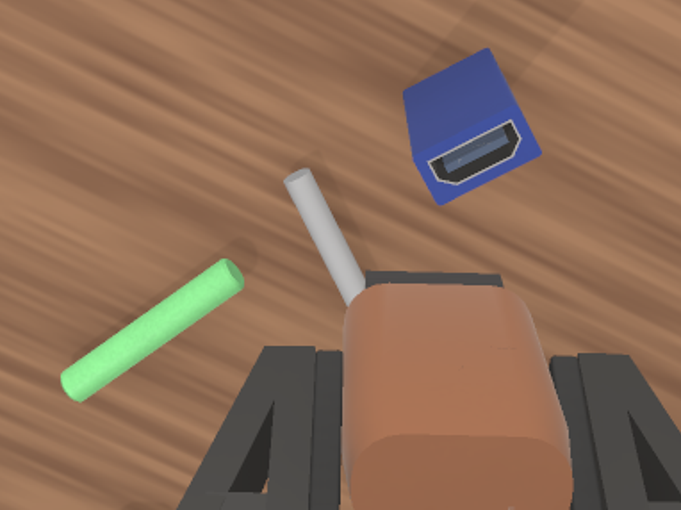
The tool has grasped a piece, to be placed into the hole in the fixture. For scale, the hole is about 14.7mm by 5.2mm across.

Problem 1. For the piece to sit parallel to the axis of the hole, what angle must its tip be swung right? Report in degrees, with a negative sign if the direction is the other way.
0.0
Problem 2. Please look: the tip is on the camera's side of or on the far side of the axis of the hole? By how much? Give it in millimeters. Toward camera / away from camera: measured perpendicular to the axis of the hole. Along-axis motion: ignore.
10.9 mm to the camera's side
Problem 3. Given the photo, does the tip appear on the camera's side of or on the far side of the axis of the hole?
camera's side
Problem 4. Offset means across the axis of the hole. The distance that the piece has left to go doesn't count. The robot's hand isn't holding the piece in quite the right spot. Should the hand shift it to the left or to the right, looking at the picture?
It should shift it to the right.
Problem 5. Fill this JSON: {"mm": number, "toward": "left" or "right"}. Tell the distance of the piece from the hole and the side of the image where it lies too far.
{"mm": 9.7, "toward": "left"}
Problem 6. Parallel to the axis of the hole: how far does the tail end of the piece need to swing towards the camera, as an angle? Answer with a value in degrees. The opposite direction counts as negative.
0.0
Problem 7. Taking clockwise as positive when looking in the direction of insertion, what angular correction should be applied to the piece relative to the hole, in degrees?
-29.7°
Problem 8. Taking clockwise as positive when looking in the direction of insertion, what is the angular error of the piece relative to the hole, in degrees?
29.7°
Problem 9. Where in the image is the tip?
(431, 291)
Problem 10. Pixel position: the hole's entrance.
(477, 155)
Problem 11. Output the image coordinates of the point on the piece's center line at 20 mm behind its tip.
(445, 380)
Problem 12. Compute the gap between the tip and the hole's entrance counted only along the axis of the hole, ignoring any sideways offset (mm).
75.3
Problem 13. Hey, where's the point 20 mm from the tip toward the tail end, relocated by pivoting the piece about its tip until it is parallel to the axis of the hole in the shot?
(445, 380)
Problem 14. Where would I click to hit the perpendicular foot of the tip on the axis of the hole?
(544, 363)
